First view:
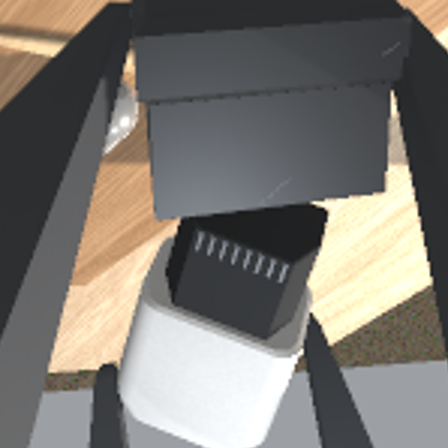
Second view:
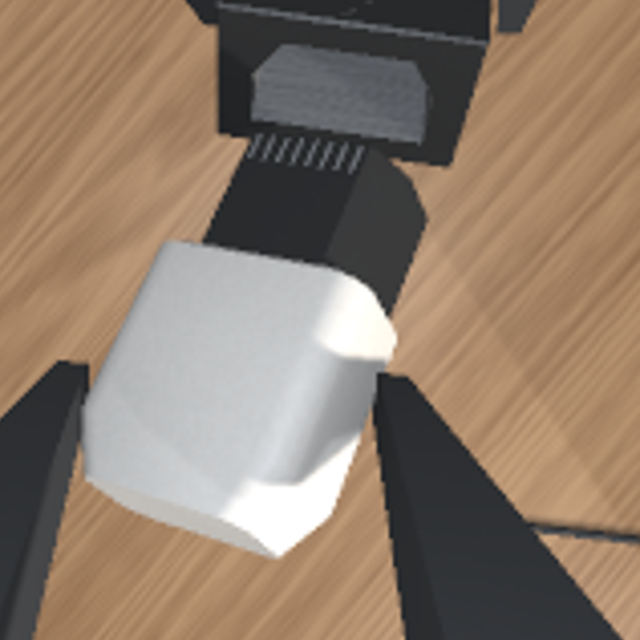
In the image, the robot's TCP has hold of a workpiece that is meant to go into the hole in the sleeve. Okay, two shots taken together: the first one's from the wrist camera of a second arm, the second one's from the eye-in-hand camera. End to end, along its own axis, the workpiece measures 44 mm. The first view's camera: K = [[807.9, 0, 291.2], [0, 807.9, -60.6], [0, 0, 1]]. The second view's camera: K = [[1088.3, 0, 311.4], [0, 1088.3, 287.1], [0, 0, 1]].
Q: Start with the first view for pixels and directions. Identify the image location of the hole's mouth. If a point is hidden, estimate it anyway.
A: [258, 159]

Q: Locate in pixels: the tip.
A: [256, 213]

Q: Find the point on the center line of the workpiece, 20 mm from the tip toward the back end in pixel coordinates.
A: [224, 306]

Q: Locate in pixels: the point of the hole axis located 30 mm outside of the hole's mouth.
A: [258, 322]

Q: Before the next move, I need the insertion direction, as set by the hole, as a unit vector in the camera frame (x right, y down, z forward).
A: [0.01, -0.95, -0.31]

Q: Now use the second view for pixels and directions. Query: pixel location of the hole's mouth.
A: [342, 93]

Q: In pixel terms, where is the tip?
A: [330, 172]

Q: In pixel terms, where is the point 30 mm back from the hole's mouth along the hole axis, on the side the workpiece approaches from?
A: [313, 303]

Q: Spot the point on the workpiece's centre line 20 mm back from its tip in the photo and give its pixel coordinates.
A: [267, 317]

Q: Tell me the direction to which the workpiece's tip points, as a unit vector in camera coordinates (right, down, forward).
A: [0.36, -0.85, 0.37]

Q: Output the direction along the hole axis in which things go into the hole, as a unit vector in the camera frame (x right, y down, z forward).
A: [0.12, -0.85, 0.51]

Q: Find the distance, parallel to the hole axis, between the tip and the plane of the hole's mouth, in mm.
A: 11 mm

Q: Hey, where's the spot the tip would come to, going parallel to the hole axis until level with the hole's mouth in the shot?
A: [340, 102]

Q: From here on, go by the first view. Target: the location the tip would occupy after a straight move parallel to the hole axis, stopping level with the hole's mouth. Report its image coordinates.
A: [256, 152]

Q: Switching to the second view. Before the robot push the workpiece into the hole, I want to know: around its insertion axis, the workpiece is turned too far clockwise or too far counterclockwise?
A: Too far counterclockwise

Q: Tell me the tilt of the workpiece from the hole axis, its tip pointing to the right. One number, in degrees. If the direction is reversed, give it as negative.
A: 14

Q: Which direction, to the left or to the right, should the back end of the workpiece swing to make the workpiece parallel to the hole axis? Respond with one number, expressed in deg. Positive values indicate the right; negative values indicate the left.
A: 14

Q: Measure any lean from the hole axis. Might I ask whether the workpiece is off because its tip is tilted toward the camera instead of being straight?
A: Yes

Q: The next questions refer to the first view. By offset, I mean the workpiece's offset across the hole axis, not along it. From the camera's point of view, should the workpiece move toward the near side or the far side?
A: Toward the near side.

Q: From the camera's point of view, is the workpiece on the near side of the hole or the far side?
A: The far side.
